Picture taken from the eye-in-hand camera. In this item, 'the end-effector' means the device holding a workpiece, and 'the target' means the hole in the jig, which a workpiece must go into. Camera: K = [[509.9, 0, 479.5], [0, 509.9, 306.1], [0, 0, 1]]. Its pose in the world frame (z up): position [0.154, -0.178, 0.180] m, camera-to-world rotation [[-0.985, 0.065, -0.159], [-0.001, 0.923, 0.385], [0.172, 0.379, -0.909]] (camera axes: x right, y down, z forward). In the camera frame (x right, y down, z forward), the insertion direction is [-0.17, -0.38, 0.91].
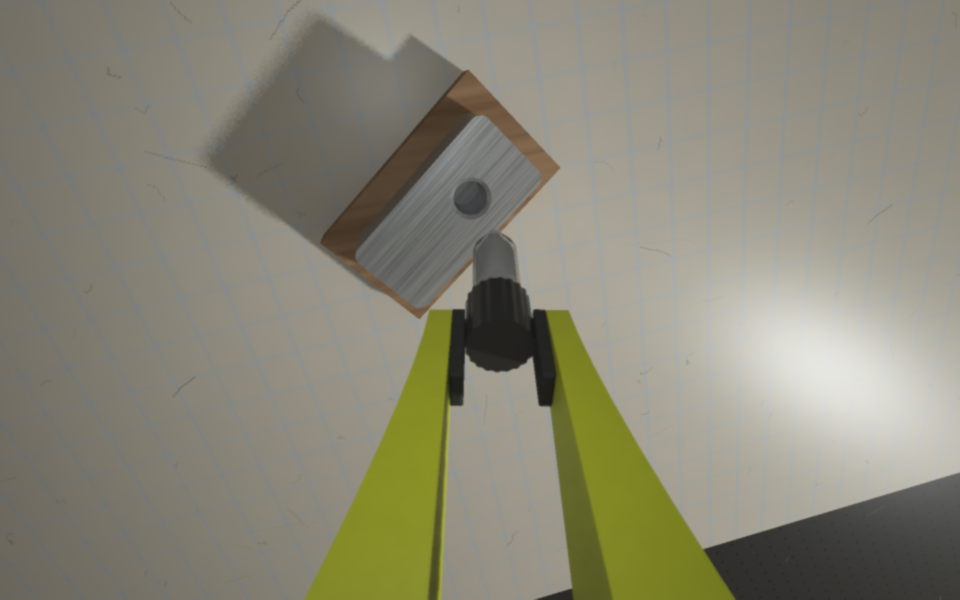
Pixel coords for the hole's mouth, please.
(471, 198)

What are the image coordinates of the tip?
(494, 233)

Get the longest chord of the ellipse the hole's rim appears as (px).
35

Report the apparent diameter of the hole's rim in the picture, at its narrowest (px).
33

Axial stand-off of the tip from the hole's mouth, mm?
Unclear when looking along the axis: probably 35 to 51 mm. A look from the side would settle it.

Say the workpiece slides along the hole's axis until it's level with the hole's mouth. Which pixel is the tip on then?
(469, 202)

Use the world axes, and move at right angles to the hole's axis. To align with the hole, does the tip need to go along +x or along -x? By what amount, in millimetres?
0.6 mm -x

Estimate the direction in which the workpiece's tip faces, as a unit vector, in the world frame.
[-0.16, -0.25, -0.96]

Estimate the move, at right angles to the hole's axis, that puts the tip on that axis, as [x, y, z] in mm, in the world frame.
[-0.6, -1.0, 0.0]

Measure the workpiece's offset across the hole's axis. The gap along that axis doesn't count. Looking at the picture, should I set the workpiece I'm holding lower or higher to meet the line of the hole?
higher

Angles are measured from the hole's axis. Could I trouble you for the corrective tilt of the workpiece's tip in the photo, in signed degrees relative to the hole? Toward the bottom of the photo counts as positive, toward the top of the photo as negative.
+14°
